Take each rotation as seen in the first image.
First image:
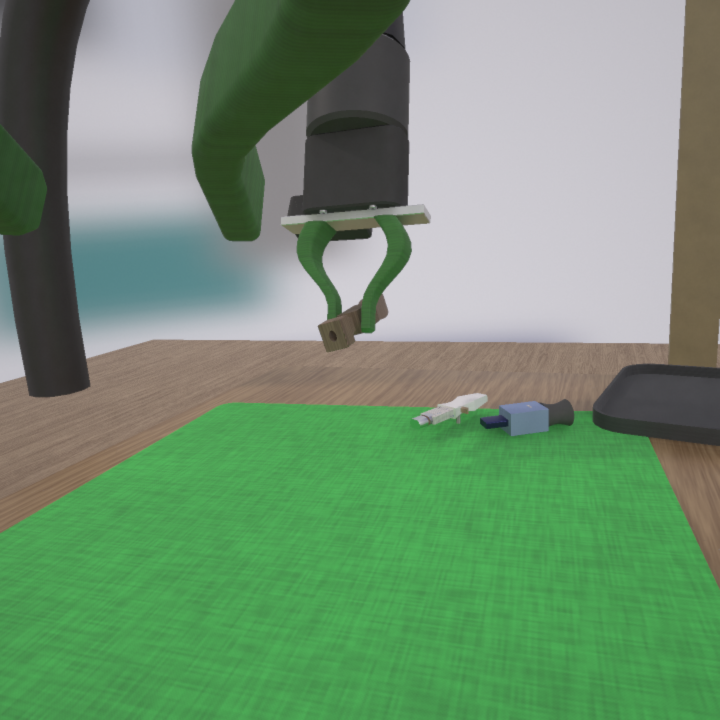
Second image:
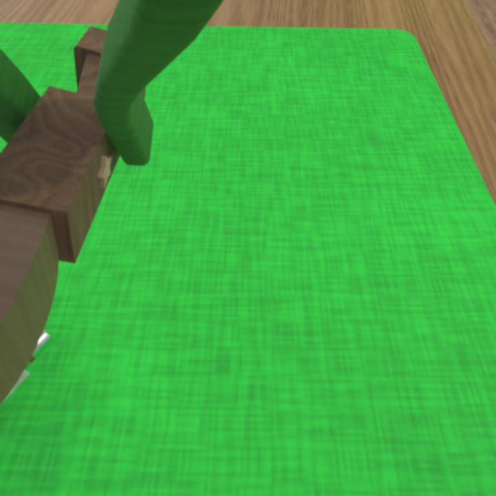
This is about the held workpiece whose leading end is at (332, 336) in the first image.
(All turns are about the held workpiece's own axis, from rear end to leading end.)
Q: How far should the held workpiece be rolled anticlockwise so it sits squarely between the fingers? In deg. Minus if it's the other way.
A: -13

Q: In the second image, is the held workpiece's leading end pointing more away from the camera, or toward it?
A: away
